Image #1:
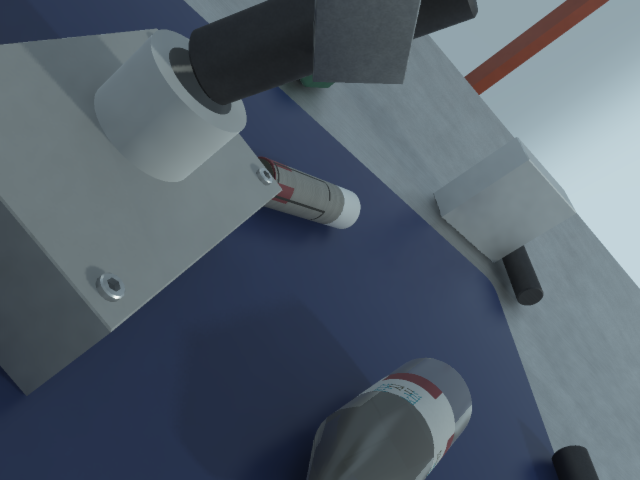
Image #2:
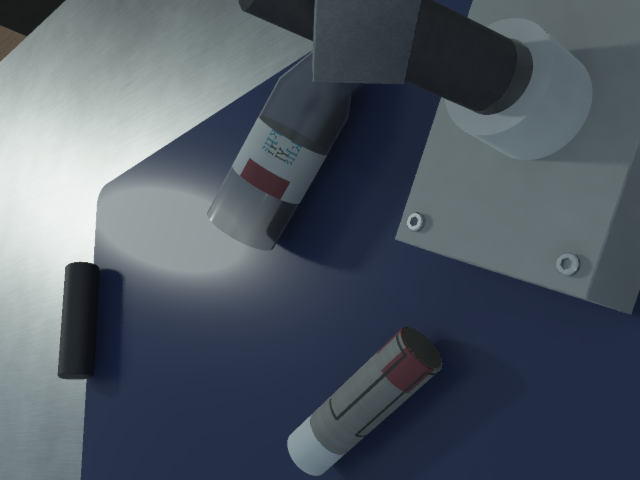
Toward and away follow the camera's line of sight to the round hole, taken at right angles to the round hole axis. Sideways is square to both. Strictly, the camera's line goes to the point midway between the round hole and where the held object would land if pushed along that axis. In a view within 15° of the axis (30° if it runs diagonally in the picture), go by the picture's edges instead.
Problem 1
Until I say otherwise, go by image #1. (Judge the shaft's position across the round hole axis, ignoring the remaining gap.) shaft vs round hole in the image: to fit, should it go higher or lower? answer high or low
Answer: low
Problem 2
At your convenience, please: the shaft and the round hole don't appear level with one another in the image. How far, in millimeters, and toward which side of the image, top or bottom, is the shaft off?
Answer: Toward the top, 0.8 mm
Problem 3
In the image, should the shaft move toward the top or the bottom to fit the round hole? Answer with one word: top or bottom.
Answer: bottom
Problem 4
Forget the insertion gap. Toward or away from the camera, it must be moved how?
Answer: Toward the camera
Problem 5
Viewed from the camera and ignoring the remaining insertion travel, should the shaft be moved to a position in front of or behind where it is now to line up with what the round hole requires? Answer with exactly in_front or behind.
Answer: in_front
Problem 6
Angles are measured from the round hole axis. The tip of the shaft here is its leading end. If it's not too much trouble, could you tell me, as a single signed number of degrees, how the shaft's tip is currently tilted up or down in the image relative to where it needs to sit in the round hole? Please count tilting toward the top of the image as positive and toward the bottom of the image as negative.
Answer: +19.4°
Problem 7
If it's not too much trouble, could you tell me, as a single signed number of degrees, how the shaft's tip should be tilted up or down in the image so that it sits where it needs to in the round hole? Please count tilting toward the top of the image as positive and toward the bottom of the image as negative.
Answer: -19.4°
